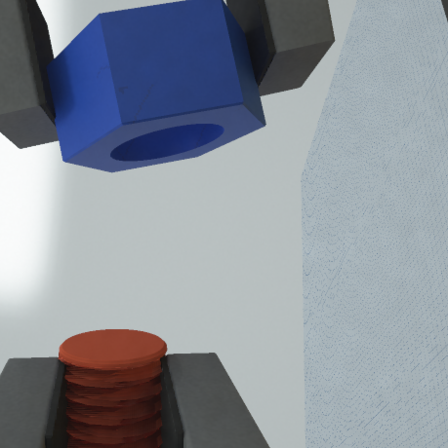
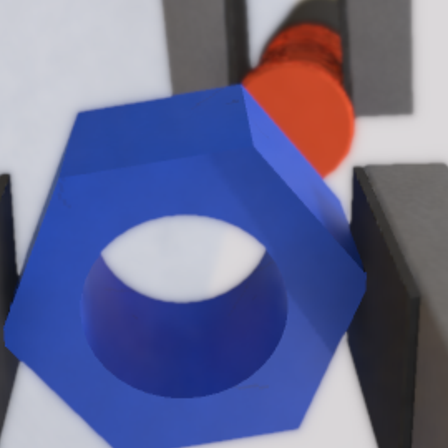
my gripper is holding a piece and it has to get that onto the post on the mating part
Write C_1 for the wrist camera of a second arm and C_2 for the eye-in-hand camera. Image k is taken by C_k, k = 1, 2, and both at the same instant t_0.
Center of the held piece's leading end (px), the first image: (166, 144)
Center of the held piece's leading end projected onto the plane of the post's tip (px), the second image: (225, 150)
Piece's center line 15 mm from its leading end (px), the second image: (184, 298)
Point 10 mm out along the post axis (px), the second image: (285, 142)

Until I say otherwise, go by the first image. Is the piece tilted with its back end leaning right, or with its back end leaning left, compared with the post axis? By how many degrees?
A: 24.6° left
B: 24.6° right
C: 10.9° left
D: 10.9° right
C

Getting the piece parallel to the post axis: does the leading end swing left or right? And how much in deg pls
Left, 10.9°
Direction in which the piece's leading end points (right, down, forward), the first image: [0.20, 0.98, -0.06]
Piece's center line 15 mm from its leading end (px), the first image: (149, 62)
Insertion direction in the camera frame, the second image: [0.16, -0.08, 0.98]
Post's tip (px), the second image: (290, 126)

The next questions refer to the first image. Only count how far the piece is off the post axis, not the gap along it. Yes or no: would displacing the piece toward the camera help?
Yes

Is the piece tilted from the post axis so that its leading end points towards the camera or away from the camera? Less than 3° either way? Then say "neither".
Towards

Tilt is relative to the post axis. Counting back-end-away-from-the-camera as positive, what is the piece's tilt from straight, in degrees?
10.7 degrees
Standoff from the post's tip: 35 mm
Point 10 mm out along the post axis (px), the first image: (111, 288)
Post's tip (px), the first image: (113, 343)
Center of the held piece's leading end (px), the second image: (183, 224)
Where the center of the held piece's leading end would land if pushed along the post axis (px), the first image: (168, 336)
